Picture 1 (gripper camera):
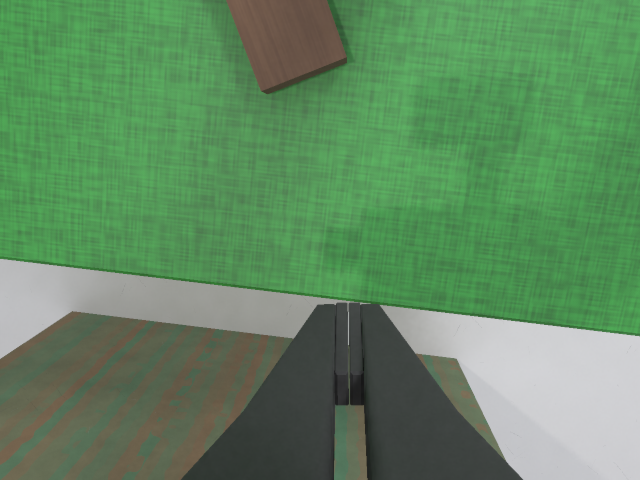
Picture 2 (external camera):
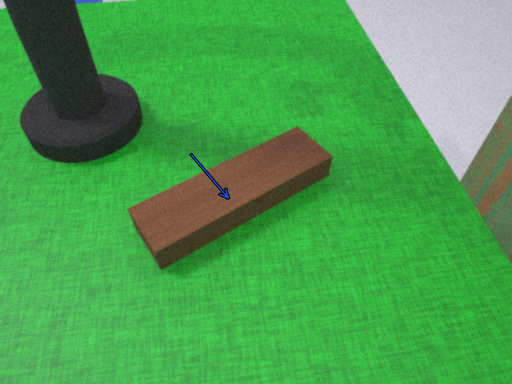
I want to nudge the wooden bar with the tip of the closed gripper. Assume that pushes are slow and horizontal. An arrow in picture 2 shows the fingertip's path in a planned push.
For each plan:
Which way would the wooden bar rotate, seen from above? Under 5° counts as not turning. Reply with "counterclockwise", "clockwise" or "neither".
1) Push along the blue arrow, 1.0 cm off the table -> counterclockwise
